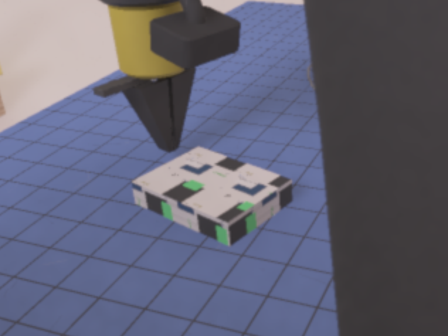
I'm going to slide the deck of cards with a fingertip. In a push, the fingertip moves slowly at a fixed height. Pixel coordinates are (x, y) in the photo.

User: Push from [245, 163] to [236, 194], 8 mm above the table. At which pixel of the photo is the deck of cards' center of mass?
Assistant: [212, 191]

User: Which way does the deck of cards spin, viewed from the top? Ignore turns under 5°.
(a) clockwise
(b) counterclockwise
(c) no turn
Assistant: a
